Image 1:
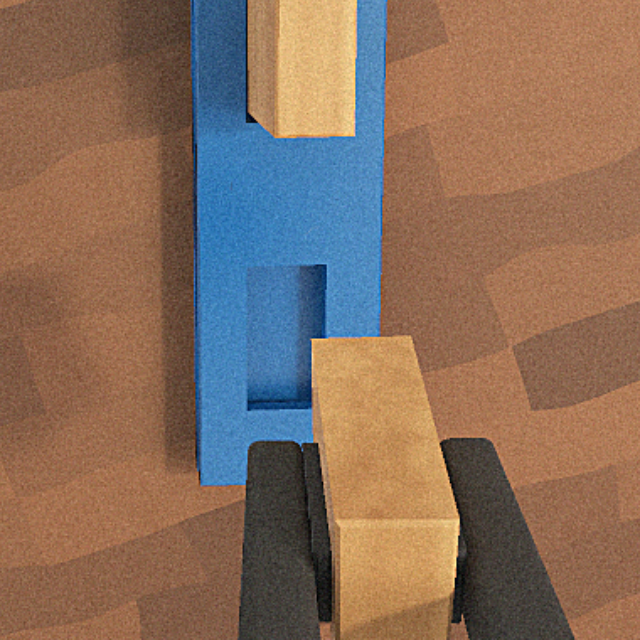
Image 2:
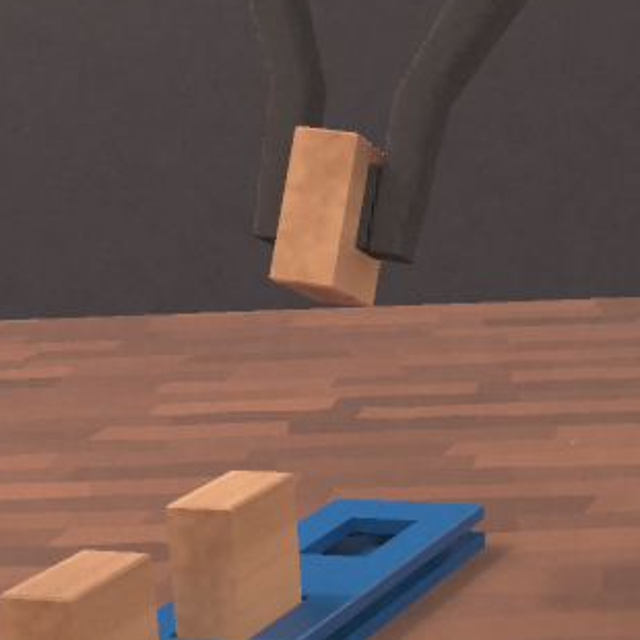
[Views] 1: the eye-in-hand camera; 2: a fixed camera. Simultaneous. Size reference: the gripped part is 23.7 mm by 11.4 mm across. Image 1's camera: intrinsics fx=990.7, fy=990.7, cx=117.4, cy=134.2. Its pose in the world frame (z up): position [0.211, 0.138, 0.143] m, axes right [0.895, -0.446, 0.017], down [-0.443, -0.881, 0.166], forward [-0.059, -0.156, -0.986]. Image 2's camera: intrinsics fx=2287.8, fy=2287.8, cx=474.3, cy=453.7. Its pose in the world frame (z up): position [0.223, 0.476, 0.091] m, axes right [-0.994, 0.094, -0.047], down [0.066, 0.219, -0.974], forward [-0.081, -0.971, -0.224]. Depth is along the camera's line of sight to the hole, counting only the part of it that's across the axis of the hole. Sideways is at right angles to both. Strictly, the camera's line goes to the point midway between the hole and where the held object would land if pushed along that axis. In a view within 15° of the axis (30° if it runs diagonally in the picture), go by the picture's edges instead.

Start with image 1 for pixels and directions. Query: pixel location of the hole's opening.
(286, 338)
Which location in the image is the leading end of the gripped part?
(359, 410)
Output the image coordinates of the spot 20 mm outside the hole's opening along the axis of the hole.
(310, 387)
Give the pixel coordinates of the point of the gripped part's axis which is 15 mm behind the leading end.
(376, 508)
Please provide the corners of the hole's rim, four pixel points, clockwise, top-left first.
(246, 266), (326, 264), (324, 408), (246, 410)
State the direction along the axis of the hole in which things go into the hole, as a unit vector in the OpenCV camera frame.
[-0.02, -0.17, 0.99]
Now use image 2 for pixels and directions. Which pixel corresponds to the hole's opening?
(358, 536)
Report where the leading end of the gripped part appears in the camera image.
(321, 294)
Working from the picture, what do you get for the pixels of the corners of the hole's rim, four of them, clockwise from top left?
(296, 553), (351, 517), (418, 520), (365, 557)
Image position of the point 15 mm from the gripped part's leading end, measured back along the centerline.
(336, 211)
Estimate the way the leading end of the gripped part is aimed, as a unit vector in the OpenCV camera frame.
[-0.17, 0.98, -0.05]
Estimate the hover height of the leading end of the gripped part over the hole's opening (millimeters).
46
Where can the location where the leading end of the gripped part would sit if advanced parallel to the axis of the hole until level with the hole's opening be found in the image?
(337, 549)
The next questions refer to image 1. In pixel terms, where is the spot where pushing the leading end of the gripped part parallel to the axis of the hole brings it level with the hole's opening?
(288, 289)
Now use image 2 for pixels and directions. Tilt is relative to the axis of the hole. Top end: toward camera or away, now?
away
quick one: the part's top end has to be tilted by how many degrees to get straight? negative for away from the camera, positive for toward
+14.8°
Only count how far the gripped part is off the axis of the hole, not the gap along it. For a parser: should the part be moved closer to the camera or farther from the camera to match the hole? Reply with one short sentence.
It should be moved farther from the camera.
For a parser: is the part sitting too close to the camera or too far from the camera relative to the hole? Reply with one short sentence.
It is too close to the camera.
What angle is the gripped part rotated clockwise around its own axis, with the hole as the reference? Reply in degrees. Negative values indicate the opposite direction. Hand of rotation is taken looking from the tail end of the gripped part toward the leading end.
-4.1
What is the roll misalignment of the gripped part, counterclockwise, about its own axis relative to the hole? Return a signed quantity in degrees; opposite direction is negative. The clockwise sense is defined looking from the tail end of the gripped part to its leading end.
4.1
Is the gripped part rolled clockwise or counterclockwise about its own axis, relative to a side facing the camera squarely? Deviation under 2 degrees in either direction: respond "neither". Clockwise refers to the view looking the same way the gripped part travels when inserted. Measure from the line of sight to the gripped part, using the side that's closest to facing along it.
Clockwise
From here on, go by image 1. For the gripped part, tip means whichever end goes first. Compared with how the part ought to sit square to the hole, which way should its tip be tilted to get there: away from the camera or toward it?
Away from the camera
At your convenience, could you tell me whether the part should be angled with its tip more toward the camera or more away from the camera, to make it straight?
Away
